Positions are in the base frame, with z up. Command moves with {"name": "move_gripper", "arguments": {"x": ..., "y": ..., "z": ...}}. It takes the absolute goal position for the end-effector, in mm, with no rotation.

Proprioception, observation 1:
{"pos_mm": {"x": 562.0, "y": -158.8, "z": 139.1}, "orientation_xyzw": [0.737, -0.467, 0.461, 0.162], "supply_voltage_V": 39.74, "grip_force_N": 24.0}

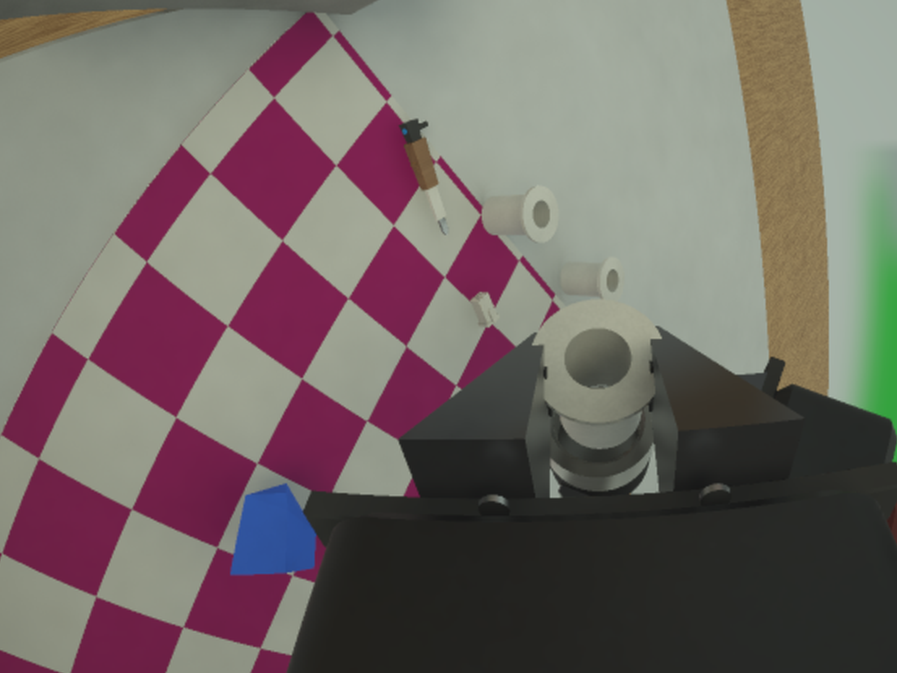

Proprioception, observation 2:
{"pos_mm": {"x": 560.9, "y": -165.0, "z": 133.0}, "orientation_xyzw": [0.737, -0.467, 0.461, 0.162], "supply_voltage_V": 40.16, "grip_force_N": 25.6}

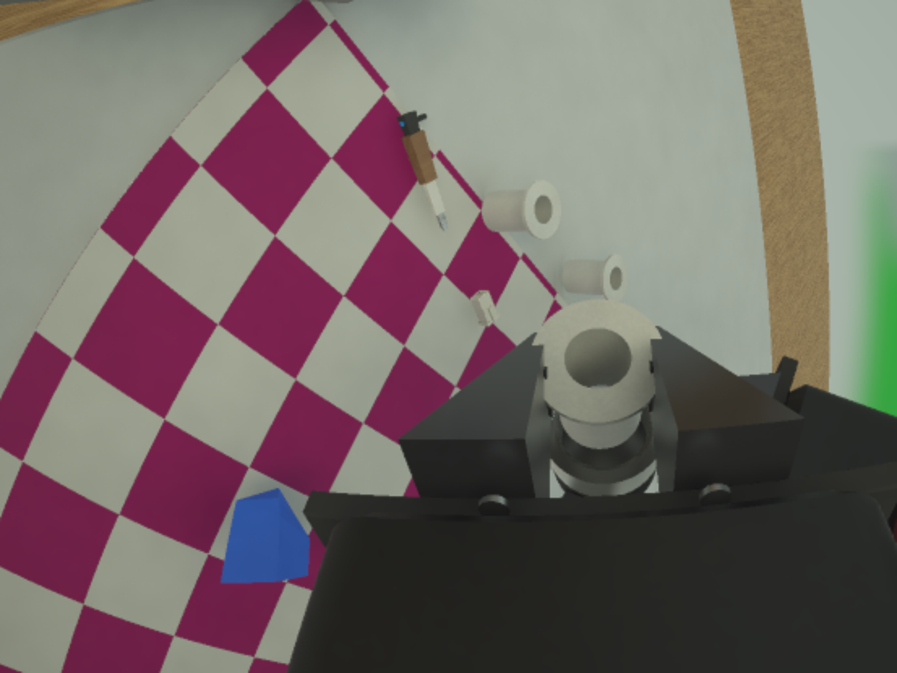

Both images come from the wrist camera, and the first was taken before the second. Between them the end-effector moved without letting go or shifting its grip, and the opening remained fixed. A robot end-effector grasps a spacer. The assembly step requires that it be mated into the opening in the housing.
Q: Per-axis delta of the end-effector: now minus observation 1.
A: {"x": -1.1, "y": -6.2, "z": -6.1}
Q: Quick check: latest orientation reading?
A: [0.737, -0.467, 0.461, 0.162]
